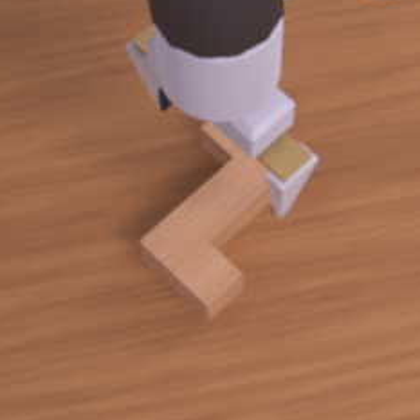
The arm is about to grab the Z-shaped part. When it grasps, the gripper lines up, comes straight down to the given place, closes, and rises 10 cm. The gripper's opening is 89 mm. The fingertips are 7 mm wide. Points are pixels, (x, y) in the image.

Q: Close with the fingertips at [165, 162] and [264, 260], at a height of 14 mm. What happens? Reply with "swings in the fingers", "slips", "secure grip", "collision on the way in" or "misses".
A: secure grip
